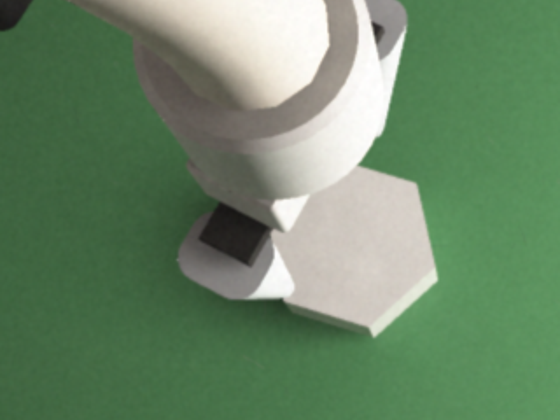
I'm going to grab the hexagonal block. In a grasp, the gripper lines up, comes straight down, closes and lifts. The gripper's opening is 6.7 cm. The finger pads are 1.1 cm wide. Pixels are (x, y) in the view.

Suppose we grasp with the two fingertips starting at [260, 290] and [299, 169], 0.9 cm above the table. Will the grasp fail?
Yes
